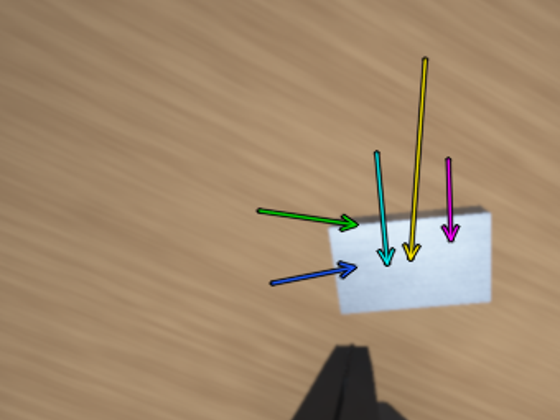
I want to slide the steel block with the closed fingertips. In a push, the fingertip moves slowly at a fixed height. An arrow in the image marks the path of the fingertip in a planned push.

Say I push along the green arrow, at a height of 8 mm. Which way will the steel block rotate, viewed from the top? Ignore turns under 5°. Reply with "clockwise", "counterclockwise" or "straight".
clockwise

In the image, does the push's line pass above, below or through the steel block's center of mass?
Above it

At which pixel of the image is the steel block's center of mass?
(410, 259)

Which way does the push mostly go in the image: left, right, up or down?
right
